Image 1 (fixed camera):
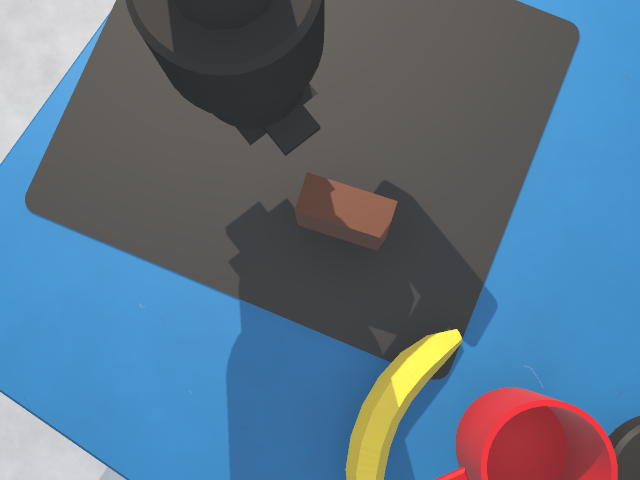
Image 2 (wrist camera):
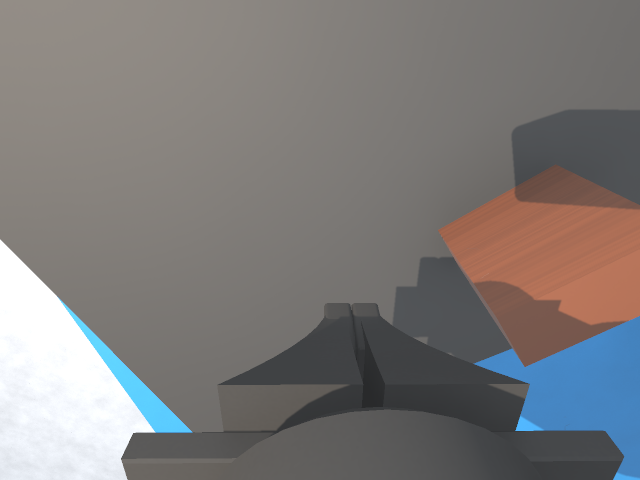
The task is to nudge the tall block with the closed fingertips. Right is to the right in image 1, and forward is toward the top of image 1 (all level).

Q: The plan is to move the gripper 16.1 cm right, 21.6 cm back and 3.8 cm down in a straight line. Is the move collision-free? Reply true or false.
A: false
